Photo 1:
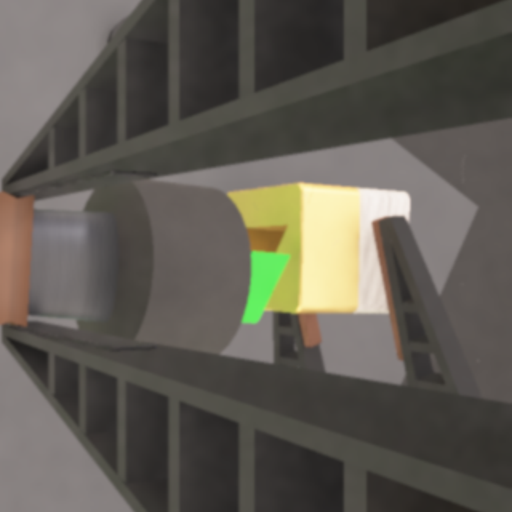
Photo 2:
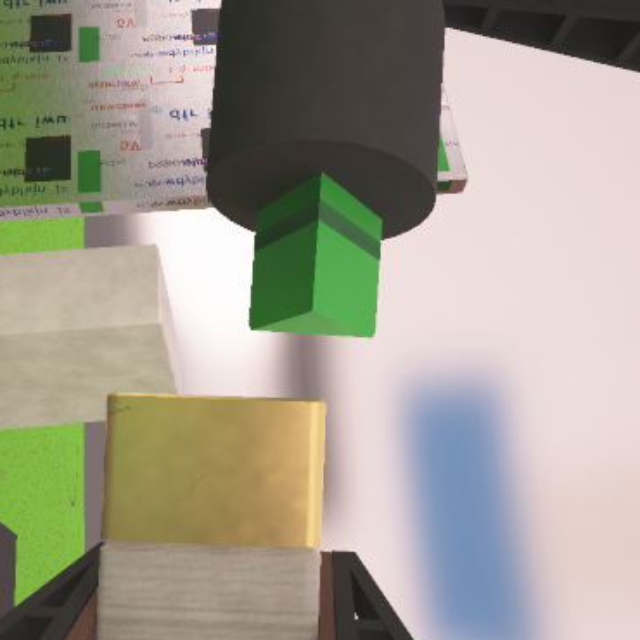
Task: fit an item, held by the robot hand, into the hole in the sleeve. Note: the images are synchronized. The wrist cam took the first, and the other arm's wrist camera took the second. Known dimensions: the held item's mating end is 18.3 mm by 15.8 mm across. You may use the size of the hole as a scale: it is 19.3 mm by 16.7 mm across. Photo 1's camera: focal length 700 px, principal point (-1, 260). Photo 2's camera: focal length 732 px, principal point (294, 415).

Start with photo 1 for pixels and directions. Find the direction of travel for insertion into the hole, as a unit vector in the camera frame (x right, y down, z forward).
[0.93, 0.02, 0.37]
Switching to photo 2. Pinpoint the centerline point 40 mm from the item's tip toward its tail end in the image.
(330, 46)
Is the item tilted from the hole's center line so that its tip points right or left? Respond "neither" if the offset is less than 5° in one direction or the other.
neither
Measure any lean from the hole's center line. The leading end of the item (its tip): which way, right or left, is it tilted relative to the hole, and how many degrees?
Left, 2°
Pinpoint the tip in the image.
(311, 327)
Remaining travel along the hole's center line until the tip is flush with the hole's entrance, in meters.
0.0103 m
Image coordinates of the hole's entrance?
(227, 402)
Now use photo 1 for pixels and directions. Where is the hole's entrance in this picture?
(259, 248)
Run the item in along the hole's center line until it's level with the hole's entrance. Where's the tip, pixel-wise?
(294, 278)
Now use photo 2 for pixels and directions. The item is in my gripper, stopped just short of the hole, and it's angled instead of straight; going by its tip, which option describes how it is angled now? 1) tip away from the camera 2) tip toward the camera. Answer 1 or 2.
2
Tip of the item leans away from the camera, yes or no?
No
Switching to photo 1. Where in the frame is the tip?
(260, 277)
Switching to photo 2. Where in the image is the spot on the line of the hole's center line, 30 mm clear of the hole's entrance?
(235, 199)
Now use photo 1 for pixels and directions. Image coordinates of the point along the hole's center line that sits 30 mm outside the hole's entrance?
(159, 244)
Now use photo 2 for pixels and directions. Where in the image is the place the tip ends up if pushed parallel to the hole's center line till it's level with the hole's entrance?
(309, 402)
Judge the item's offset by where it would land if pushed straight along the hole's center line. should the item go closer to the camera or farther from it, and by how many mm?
farther from the camera, 7.9 mm
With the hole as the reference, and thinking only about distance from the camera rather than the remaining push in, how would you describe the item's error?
Closer to the camera than the target
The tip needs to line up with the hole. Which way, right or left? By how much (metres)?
left, 0.0114 m
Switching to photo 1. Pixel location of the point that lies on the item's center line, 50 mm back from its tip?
(73, 264)
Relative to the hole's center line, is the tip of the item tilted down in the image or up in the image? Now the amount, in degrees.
down, 2°
